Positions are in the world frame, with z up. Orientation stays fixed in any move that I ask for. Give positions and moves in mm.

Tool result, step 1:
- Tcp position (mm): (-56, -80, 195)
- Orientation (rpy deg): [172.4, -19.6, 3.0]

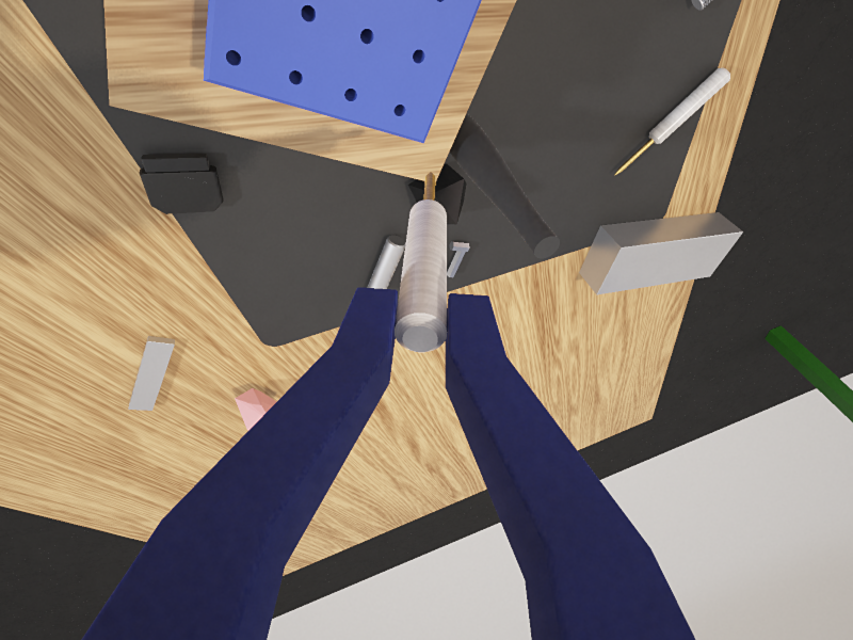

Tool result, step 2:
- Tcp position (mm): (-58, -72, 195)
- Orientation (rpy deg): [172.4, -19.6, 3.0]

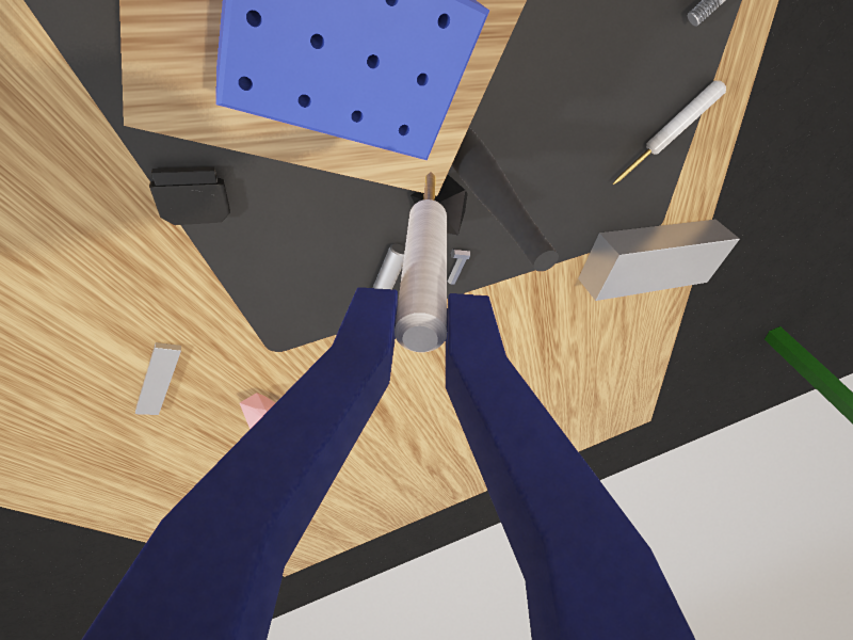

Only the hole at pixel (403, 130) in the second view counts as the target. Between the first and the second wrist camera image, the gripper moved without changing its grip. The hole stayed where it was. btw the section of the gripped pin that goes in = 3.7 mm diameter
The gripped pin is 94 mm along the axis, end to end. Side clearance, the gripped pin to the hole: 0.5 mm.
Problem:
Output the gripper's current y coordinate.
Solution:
-72
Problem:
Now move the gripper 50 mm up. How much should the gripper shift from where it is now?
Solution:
(0, 0, 50)
